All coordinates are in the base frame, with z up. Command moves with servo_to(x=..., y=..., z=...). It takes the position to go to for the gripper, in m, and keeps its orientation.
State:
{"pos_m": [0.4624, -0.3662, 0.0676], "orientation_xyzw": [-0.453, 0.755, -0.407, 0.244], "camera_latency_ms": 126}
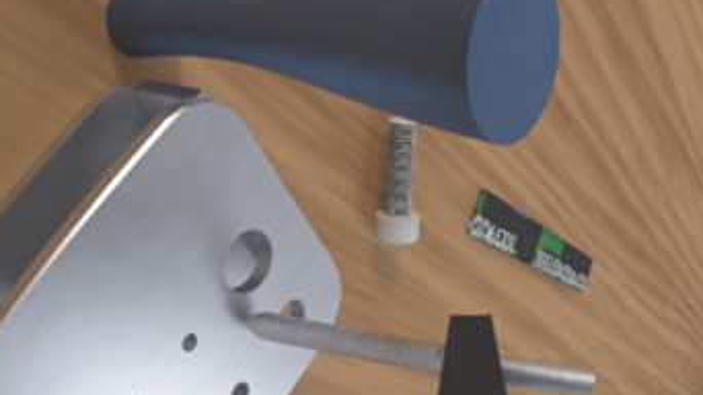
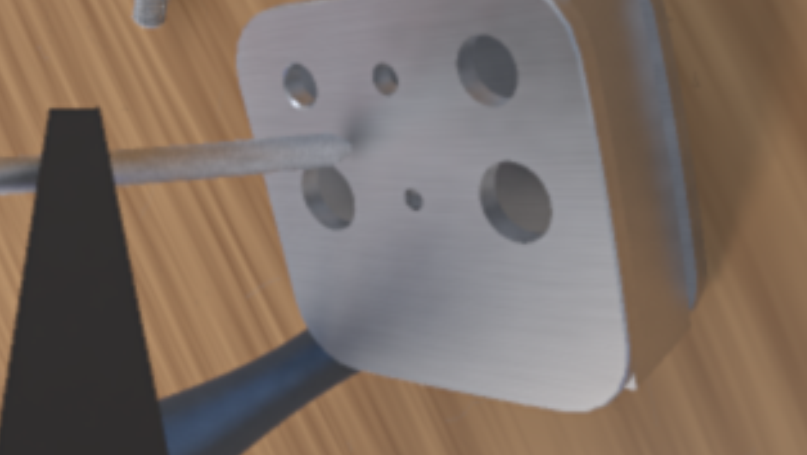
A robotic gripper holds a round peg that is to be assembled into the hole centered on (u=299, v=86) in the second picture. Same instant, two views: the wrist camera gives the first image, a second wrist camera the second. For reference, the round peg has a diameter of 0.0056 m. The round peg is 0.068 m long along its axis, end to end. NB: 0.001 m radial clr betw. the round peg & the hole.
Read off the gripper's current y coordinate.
-0.3662
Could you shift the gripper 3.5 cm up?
servo_to(x=0.4624, y=-0.3662, z=0.1026)
